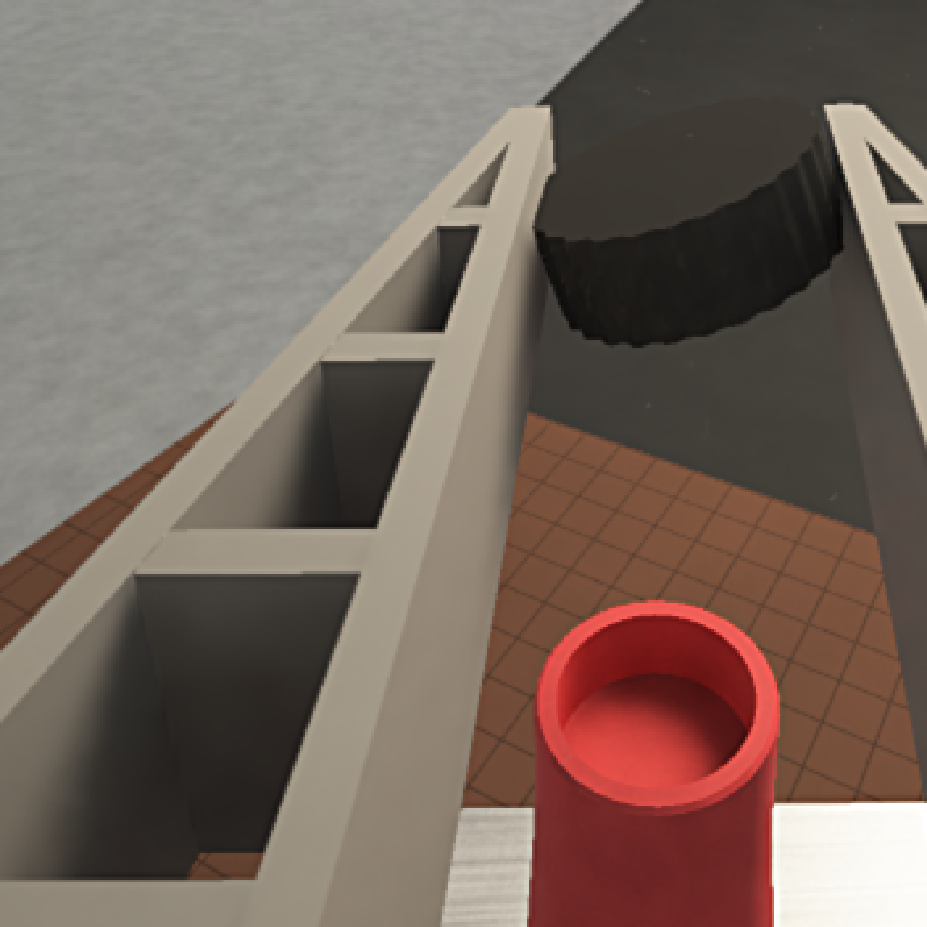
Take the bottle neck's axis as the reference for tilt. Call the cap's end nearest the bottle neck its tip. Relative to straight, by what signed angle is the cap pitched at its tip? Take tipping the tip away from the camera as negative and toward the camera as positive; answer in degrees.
+3°
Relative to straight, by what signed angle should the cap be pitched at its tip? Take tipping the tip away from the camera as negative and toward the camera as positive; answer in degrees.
-3°
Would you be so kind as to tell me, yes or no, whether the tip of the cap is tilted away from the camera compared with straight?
No
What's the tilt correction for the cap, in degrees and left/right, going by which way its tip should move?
19° left
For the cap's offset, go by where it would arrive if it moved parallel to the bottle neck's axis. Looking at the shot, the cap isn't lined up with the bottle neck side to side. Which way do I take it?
Left
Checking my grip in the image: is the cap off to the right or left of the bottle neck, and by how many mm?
Right, 3.8 mm
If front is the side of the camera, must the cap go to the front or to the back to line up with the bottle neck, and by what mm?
To the front, 10.9 mm.
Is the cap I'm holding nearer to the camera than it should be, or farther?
It's farther than it should be.
